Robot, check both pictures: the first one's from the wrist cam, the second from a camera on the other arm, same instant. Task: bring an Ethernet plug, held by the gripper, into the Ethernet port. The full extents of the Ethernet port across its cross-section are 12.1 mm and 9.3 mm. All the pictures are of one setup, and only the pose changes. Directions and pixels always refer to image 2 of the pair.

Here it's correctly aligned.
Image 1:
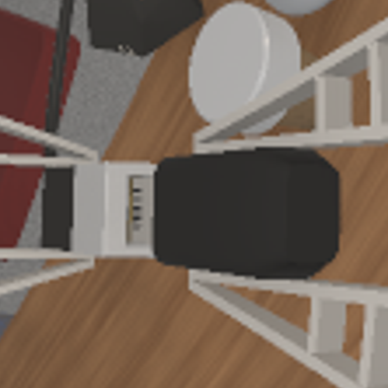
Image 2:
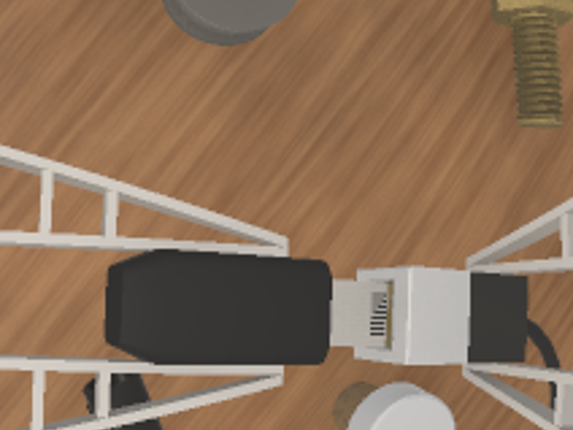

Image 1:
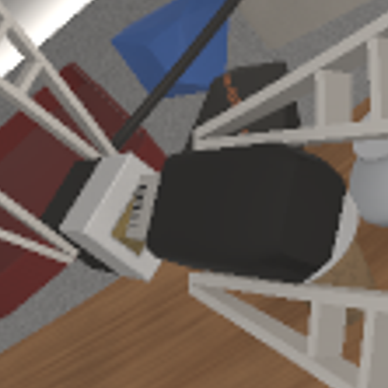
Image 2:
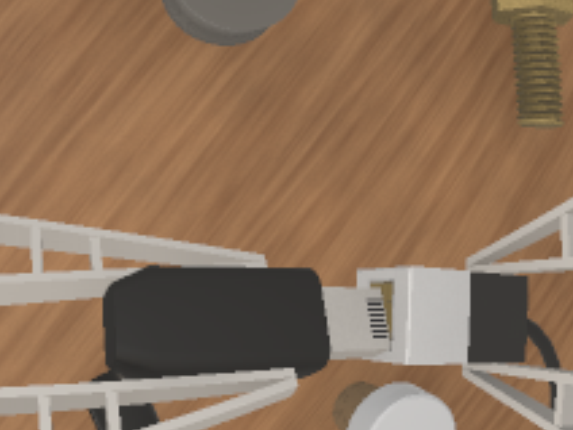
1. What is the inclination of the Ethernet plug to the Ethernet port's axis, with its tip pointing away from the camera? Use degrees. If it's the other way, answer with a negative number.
-4
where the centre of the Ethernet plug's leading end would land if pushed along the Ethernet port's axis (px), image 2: x=379, y=323

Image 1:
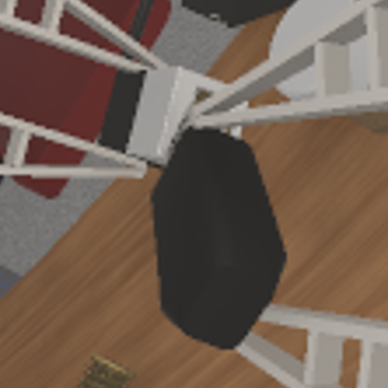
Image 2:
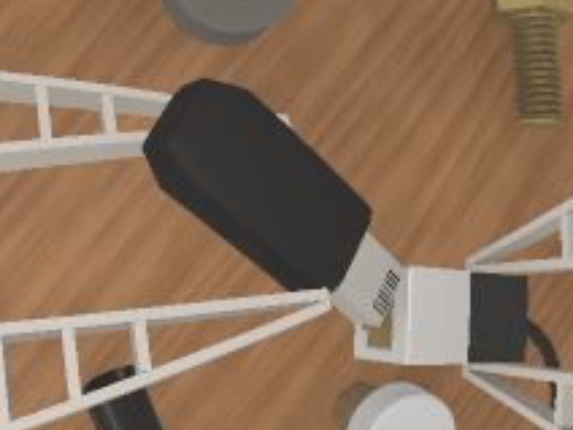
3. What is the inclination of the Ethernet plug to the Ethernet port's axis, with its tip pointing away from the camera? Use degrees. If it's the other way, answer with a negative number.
10
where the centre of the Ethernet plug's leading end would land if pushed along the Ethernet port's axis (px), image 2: x=393, y=298

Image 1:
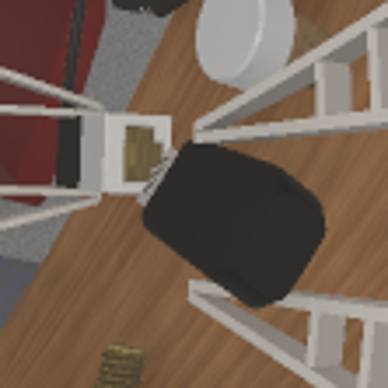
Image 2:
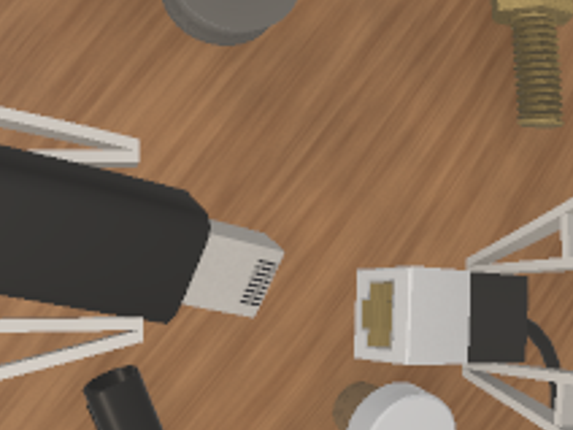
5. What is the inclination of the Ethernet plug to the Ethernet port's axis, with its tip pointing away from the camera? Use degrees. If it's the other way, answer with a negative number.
6
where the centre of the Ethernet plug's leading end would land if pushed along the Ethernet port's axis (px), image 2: x=406, y=284

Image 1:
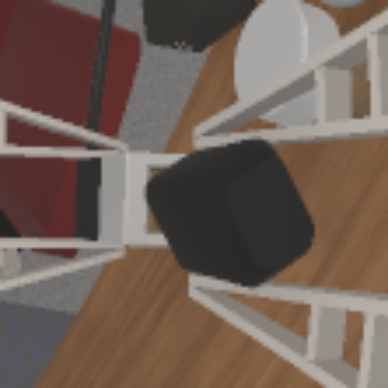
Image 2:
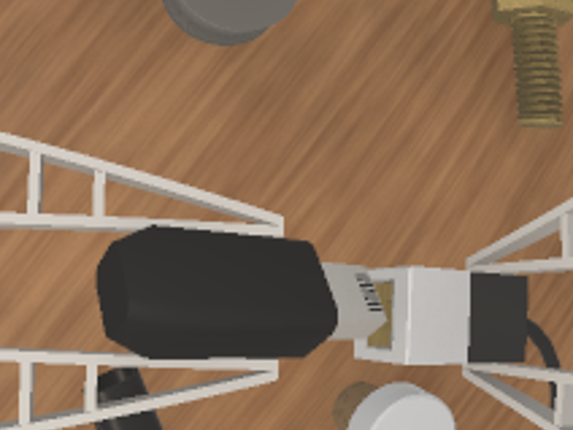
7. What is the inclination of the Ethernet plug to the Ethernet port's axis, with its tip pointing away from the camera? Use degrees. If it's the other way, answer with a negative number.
7
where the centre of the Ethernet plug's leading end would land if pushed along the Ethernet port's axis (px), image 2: x=380, y=303

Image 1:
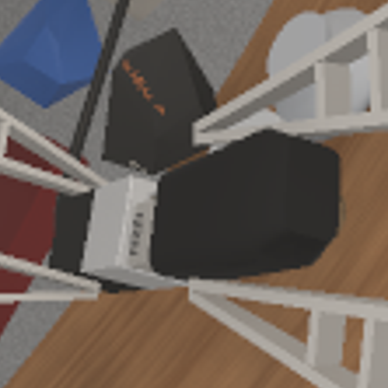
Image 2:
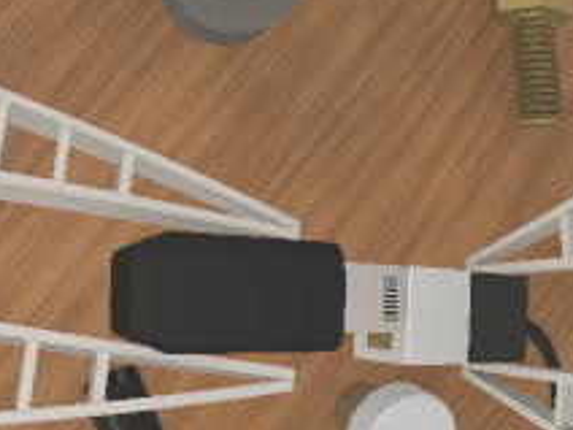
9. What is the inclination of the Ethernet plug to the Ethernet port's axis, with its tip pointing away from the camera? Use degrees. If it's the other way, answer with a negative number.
2
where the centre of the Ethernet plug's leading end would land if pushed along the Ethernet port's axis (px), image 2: x=394, y=299
